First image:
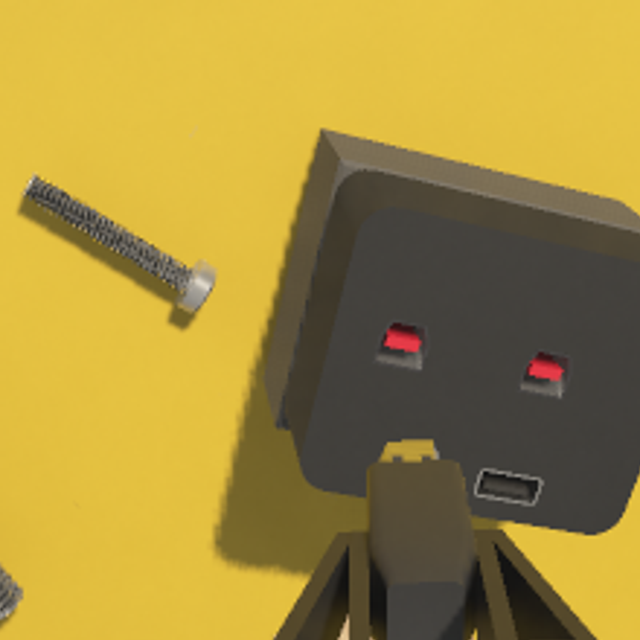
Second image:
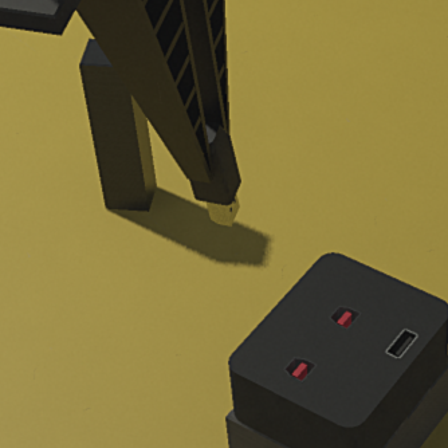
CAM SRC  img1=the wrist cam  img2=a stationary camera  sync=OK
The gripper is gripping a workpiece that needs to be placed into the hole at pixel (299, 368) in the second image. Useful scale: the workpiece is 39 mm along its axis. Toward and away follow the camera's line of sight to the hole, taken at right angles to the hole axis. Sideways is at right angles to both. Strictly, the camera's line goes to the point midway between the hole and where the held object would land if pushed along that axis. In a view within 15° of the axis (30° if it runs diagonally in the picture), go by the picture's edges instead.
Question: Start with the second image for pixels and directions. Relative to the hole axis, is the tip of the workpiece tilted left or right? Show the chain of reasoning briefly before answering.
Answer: Tip at x=224, y=214
10 mm back along its center line: x=219, y=194
If it were straight, that would be at x=222, y=191
The difference has a component of 3.2 px left
At about 3.28 px/mm, that's 3.2 / 3.28 = 1.0 mm
Its tail end leans asin(1.0 / 10) = 6° that way, so its tip points right
So: right
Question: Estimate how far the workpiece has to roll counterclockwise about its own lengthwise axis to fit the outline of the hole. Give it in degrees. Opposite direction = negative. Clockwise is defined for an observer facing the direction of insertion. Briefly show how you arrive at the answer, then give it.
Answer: Across its tip, its midline runs from x=213, y=213 to x=235, y=216
Matched to the hole, that would run from x=215, y=210 to x=234, y=219
So it's rolled about 15° counterclockwise
So: -15
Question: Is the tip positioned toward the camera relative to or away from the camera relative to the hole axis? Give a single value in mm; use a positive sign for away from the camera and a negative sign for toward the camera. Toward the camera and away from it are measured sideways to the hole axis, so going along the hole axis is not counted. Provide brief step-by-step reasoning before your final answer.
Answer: The second image: tip at x=224, y=214, hole at x=299, y=368
The first image: tip at x=410, y=467, hole at x=403, y=345
Let g be the gap along the axis, d the offset away from the second image's camera, and s the offset to the right in the second image
s ≈ -20.5 mm
In the second image it looks 48.8 mm out along the axis: 0.65 g + 0.76 d + 0.02 s = 48.8
In the first image it looks -6.4 mm across the axis (right is positive): 1.0 d - 0.06 s = -6.4
Solving: g = 84.6 mm, d = -7.6 mm
So: -7.6
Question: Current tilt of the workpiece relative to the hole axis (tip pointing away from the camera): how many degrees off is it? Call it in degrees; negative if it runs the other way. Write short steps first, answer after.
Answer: Tip at x=224, y=214
10 mm back along its center line: x=219, y=194
If it were straight, that would be at x=222, y=191
The difference has a component of 2.7 px toward the camera
At about 2.24 px/mm, that's 2.7 / 2.24 = 1.2 mm
Its tail end leans asin(1.2 / 10) = 7° that way, so its tip points away from the camera
So: 7
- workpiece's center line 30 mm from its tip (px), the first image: x=421, y=579
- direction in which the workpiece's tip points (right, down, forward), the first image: [-0.01, -0.49, 0.87]
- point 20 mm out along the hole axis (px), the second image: x=297, y=331
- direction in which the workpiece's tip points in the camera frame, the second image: [0.14, 0.55, 0.82]
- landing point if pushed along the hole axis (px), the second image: x=242, y=389
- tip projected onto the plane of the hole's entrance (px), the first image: x=321, y=266
